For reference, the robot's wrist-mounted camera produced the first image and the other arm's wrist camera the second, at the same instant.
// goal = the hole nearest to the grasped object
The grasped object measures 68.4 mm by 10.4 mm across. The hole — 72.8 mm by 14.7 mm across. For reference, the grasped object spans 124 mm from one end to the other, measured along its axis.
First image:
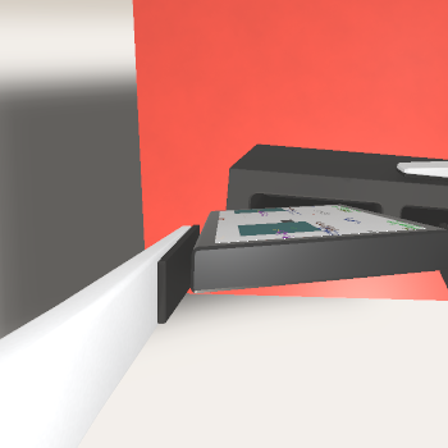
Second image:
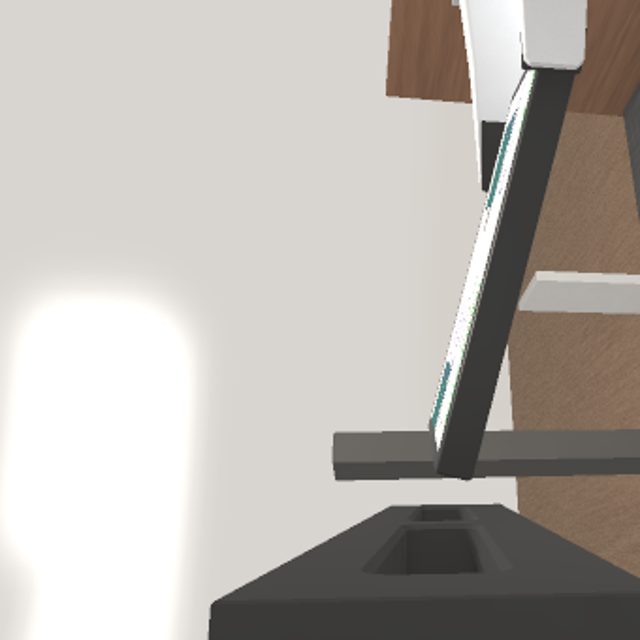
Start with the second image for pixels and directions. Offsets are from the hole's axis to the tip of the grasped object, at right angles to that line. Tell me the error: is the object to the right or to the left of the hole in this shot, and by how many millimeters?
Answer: To the right, 1 millimeter
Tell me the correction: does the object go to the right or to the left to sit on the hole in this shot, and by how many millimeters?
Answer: To the left, 1 millimeter
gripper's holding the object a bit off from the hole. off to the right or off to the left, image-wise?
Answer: to the right
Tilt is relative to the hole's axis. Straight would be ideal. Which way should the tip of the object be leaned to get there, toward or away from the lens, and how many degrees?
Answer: Toward the lens, 13°
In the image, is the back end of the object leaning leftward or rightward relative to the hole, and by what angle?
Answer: Rightward, 14°
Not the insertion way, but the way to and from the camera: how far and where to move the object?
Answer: 18 mm closer to the camera
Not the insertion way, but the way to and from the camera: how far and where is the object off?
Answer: 18 mm too far from the camera
